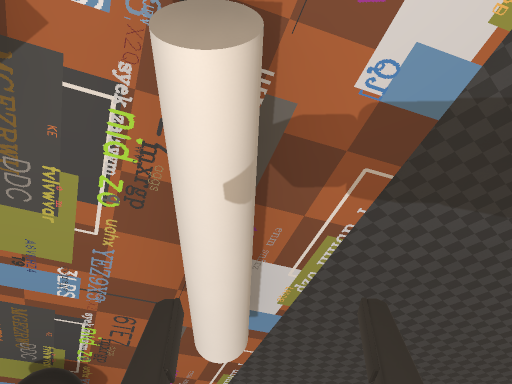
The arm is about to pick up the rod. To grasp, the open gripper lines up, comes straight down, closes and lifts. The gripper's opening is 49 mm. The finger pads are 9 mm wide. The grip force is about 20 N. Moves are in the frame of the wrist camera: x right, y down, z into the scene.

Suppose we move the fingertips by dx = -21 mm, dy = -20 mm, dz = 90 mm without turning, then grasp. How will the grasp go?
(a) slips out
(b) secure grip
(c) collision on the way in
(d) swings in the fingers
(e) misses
b

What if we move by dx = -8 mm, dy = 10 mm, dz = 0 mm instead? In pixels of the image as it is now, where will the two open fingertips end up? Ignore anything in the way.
[153, 339] and [330, 339]

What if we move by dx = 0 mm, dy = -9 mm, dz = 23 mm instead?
[193, 259] and [342, 259]
